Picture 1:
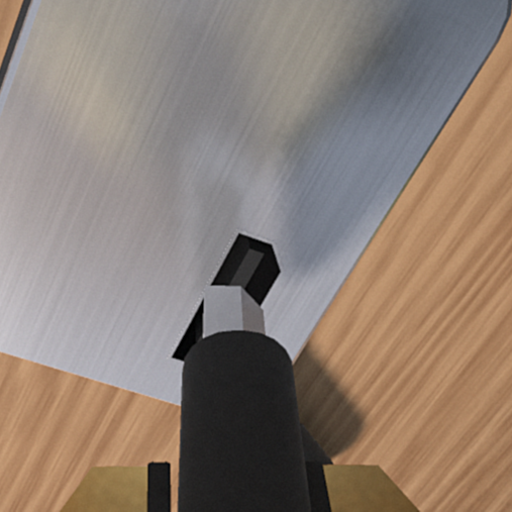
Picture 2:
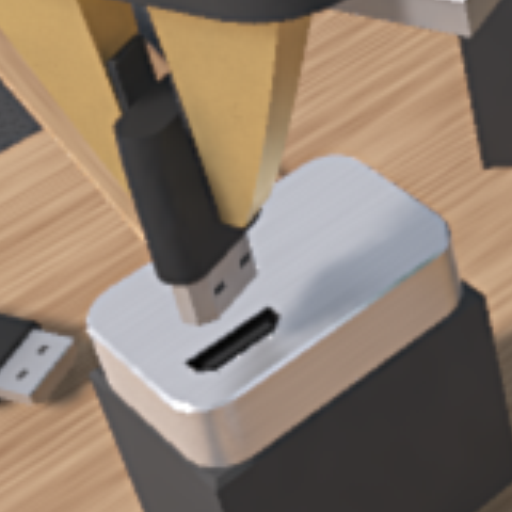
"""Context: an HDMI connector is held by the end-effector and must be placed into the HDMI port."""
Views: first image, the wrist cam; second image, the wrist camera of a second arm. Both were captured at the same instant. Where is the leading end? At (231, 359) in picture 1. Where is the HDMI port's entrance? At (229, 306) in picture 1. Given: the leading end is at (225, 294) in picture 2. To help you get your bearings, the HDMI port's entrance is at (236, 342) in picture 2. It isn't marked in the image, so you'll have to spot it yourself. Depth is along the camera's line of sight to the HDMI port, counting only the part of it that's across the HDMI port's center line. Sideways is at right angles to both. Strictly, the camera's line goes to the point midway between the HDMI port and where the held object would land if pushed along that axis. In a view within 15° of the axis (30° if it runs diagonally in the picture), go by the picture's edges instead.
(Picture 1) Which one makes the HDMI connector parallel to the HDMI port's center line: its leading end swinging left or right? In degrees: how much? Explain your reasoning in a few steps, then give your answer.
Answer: Leading end at (231, 359)
10 mm back along its center line: (234, 446)
If it were straight, that would be at (240, 454)
The difference has a component of 4.7 px left
At about 14.37 px/mm, that's 4.7 / 14.37 = 0.3 mm
Its tail end leans asin(0.3 / 10) = 2° that way, so its leading end points right
Answer: left, 2 degrees
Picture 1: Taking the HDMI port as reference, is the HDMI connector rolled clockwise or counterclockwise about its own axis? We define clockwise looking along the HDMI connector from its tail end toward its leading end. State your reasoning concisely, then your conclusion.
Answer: Across its leading end, its midline runs from (202, 359) to (260, 360)
Matched to the HDMI port, that would run from (204, 350) to (257, 369)
So it's rolled about 22° counterclockwise
Answer: counterclockwise
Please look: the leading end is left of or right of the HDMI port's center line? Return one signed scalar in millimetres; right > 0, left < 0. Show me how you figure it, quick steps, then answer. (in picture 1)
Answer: Leading end at (231, 359), HDMI port at (229, 306)
Gap along the axis ≈ 8.3 mm
Pushed straight in, it lands at (225, 296)
Its miss has a component of 3.3 px left
Scale that way ≈ 11.67 px/mm
Offset = 3.3 / 11.67 = 0.3 mm
Answer: -0.3
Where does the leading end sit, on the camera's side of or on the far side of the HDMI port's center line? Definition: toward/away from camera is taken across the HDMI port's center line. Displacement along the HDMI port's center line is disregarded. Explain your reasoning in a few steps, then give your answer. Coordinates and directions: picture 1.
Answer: Picture 1: leading end at (231, 359), HDMI port at (229, 306)
Picture 2: leading end at (225, 294), HDMI port at (236, 342)
Let g be the gap along the axis, d the offset away from picture 1's camera, and s the offset to the right in picture 1
s ≈ -0.3 mm
In picture 1 it looks 4.2 mm out along the axis: 0.61 g + 0.79 d = 4.2
In picture 2 it looks 6.7 mm out along the axis: 0.72 g - 0.54 d - 0.43 s = 6.7
Solving: g = 8.3 mm, d = -1.1 mm
Answer: camera's side
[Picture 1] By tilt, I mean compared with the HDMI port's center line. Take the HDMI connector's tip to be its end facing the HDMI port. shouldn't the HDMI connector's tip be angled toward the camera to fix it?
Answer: yes
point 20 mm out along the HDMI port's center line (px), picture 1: (246, 484)
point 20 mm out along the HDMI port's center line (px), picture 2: (203, 239)
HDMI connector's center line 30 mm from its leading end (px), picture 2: (174, 118)
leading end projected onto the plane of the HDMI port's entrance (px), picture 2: (238, 336)
